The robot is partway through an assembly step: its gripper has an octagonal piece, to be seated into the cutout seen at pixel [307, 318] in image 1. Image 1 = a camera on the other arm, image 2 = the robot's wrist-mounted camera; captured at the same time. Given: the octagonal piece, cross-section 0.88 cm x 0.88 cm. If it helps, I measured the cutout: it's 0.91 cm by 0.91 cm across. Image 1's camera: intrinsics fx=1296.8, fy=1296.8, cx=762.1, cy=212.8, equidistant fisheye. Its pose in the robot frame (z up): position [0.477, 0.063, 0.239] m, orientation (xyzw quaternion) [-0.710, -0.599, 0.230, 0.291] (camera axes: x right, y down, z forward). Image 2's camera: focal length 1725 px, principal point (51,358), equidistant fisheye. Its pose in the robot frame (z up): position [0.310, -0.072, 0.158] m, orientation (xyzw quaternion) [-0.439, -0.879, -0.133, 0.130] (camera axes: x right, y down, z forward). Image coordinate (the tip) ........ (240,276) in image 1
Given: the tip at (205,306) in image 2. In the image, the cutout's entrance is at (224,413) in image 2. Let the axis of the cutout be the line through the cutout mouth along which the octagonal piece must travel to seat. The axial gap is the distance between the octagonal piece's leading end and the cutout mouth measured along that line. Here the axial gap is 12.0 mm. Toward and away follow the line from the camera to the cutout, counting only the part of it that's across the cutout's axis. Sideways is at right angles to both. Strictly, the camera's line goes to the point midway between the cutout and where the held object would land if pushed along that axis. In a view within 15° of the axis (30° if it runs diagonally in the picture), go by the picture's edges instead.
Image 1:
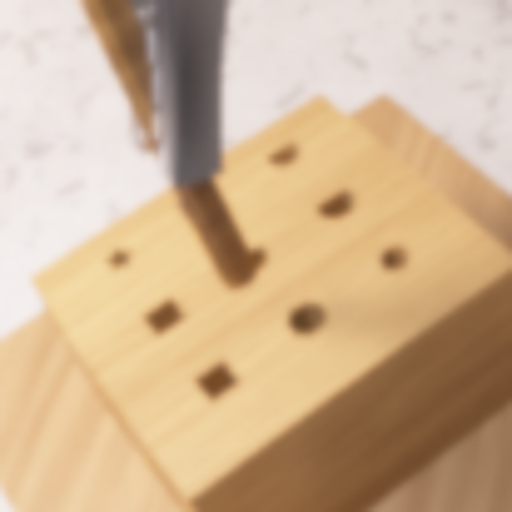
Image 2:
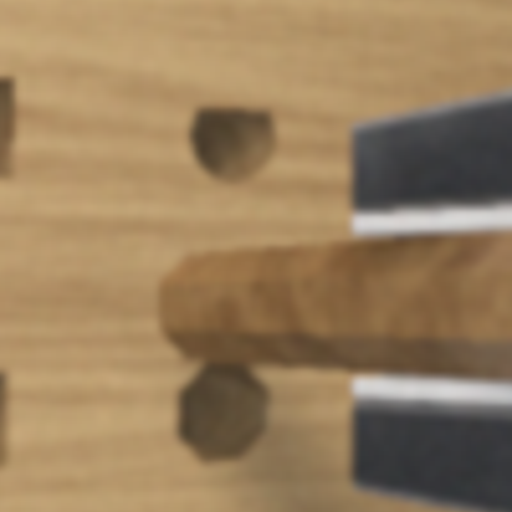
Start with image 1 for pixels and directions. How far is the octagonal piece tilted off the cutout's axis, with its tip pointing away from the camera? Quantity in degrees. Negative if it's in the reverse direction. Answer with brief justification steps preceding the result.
Tip at (240,276)
50 mm back along its center line: (154,106)
If it were straight, that would be at (176,108)
The difference has a component of 11.2 px further from the camera
At about 3.05 px/mm, that's 11.2 / 3.05 = 3.7 mm
Its rear end leans asin(3.7 / 50) = 4° that way, so its tip points nearer to the camera
Answer: -4
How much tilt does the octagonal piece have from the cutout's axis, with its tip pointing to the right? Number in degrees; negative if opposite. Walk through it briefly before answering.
Tip at (240,276)
50 mm back along its center line: (154,106)
If it were straight, that would be at (176,108)
The difference has a component of 21.0 px to the left
At about 4.95 px/mm, that's 21.0 / 4.95 = 4.2 mm
Its rear end leans asin(4.2 / 50) = 5° that way, so its tip points to the right
Answer: 5
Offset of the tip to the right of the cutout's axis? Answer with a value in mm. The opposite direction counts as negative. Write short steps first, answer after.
Tip at (240,276), cutout at (307,318)
Gap along the axis ≈ 12.0 mm
Pushed straight in, it lands at (254,310)
Its miss has a component of 46.3 px to the left
Scale that way ≈ 4.31 px/mm
Offset = 46.3 / 4.31 = 10.7 mm
Answer: -10.7
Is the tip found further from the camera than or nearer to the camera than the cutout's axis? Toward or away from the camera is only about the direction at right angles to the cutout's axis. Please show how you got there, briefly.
Image 1: tip at (240,276), cutout at (307,318)
Image 2: tip at (205,306), cutout at (224,413)
Let g be the gap along the axis, d the offset away from image 1's camera, and s the offset to the right in image 1
s ≈ -10.8 mm
In image 1 it looks 13.9 mm out along the axis: 0.67 g + 0.74 d + 0.02 s = 13.9
In image 2 it looks -7.8 mm across the axis (down is positive): -1.0 d - 0.04 s = -7.8
Solving: g = 12.0 mm, d = 8.2 mm
Answer: Further
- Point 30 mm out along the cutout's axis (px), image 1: (274,227)
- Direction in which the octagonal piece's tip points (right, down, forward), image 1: [0.09, 0.70, 0.71]
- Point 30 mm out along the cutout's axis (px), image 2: (396,471)
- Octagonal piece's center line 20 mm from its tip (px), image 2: (309,306)
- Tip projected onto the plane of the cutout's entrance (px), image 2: (148,294)
